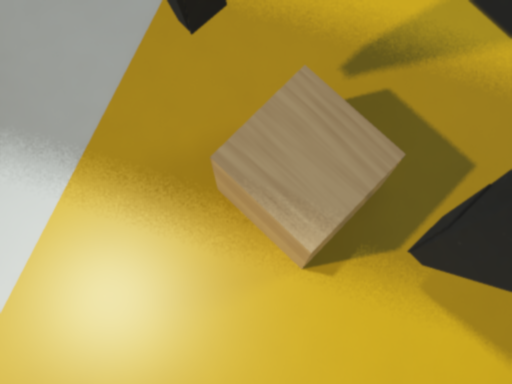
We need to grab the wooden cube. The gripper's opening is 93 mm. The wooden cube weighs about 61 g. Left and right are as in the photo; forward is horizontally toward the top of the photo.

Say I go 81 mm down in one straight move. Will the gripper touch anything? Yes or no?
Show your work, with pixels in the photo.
Path of the gripper's tip: (312, 122) to (296, 186)
Height above the table: 71 mm to -10 mm
After 72 mm, a finger hits the table at (233, 91).
Answer: Yes
